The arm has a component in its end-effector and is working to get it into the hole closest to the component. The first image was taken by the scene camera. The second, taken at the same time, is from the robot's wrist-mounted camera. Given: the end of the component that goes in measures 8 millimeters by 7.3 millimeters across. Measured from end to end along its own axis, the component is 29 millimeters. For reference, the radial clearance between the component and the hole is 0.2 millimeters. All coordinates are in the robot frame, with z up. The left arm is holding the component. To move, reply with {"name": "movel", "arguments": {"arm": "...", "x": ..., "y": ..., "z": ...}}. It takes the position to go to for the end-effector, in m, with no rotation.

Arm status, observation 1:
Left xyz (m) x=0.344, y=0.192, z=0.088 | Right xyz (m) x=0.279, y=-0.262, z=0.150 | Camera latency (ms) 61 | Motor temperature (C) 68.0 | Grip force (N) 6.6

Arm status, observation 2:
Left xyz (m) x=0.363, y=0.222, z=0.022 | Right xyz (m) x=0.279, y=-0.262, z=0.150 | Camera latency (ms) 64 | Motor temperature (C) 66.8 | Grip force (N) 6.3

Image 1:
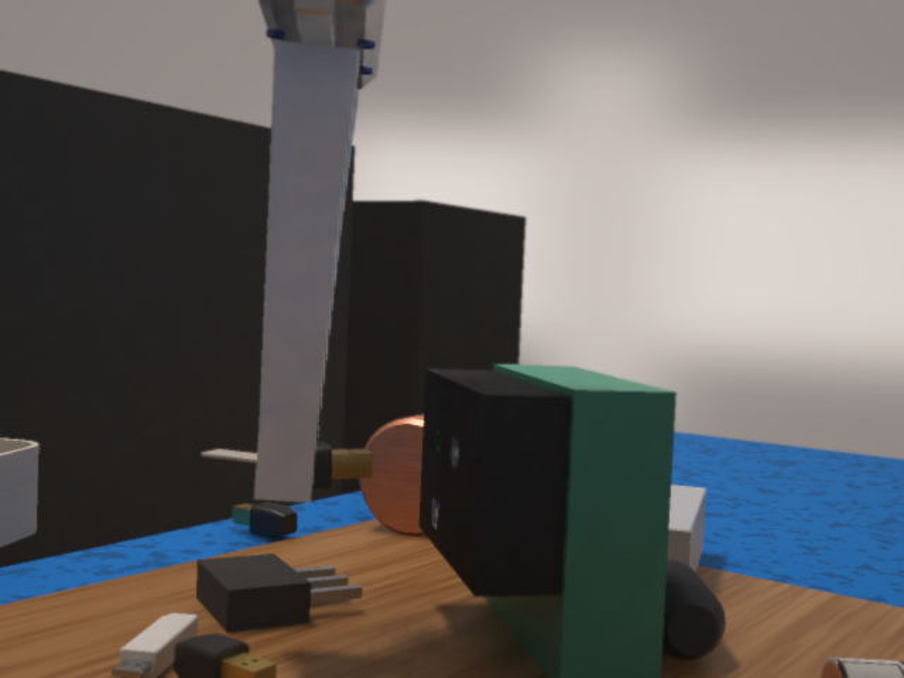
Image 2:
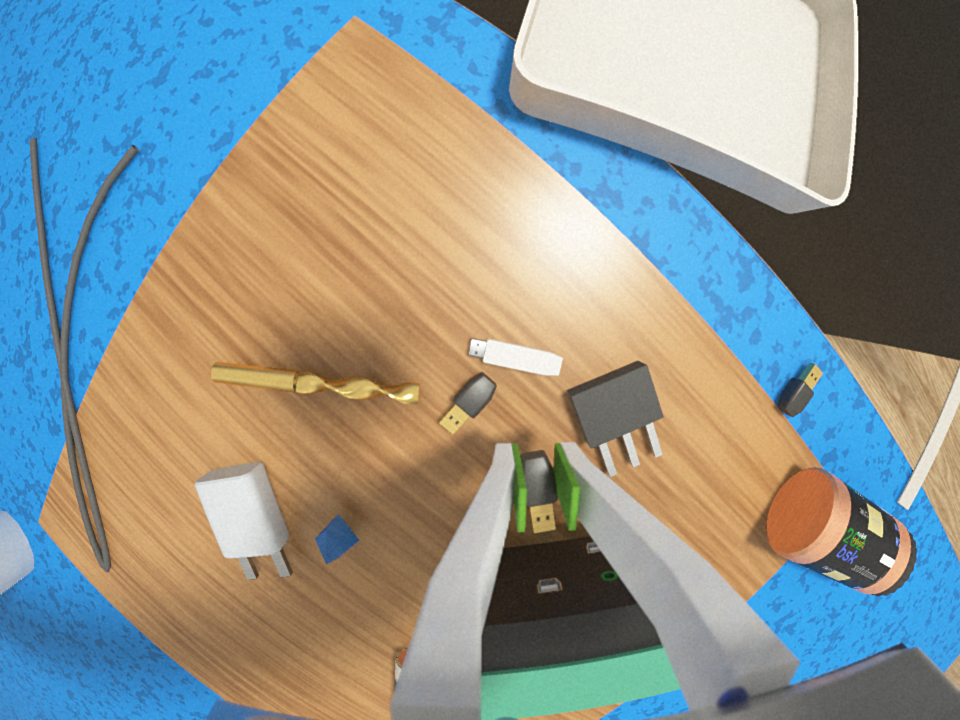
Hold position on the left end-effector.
{"name": "movel", "arguments": {"arm": "left", "x": 0.363, "y": 0.222, "z": 0.022}}
